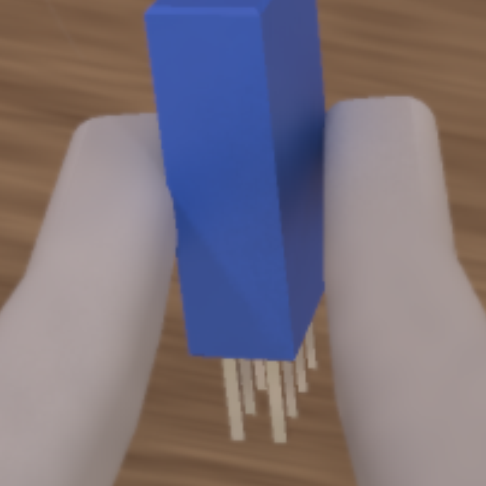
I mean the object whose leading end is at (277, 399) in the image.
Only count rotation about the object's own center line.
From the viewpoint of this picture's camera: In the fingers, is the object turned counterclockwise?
no
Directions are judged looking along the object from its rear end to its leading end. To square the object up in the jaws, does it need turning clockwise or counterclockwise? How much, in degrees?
counterclockwise, 13 degrees
